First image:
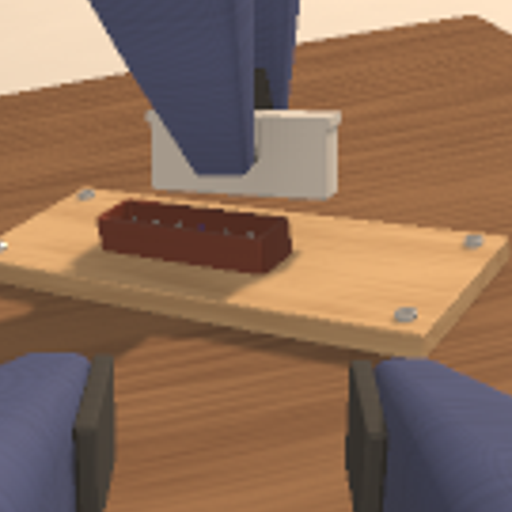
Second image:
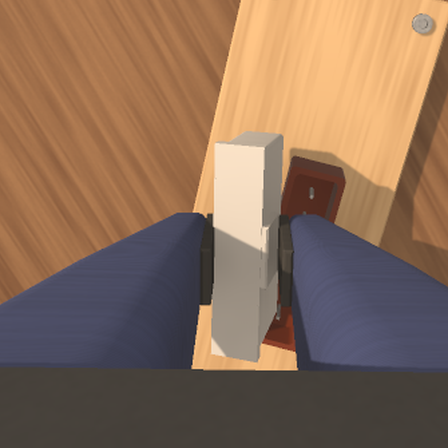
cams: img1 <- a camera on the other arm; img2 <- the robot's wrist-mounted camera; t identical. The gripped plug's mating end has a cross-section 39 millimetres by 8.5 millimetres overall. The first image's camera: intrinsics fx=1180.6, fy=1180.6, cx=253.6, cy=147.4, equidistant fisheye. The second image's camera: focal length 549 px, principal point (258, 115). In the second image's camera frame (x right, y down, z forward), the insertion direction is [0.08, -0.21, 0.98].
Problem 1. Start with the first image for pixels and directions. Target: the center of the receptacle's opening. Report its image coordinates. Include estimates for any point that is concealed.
(189, 218)
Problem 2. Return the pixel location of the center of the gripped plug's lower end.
(243, 191)
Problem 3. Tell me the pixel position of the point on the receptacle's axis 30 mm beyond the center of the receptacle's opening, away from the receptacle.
(167, 81)
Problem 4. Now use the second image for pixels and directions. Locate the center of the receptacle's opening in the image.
(294, 262)
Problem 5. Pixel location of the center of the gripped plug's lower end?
(260, 223)
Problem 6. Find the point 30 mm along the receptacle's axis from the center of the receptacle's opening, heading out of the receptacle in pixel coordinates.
(292, 347)
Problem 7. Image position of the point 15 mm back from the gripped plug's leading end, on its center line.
(239, 251)
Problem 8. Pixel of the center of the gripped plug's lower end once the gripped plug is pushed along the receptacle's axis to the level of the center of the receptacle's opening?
(261, 217)
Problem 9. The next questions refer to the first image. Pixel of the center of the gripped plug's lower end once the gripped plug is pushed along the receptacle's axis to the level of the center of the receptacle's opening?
(245, 205)
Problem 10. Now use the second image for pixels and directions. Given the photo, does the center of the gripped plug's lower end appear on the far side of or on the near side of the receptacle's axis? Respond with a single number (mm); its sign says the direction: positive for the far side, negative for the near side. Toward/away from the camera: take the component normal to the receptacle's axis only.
-9.6
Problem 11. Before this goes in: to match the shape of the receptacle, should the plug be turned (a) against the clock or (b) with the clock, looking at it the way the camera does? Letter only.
b
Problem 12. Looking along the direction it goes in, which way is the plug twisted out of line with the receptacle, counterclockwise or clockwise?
It's twisted 12° counterclockwise out of line.
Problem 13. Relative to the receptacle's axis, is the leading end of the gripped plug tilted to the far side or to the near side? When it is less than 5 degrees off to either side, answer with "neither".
neither
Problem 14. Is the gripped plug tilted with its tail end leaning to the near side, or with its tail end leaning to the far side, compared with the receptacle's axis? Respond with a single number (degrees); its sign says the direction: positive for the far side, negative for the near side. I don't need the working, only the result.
-2
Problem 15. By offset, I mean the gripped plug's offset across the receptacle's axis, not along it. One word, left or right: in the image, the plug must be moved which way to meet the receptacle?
right
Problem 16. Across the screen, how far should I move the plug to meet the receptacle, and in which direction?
8.0 mm to the right
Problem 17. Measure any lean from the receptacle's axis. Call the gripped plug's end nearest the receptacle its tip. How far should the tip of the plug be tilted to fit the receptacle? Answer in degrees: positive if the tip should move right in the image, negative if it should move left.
-11°
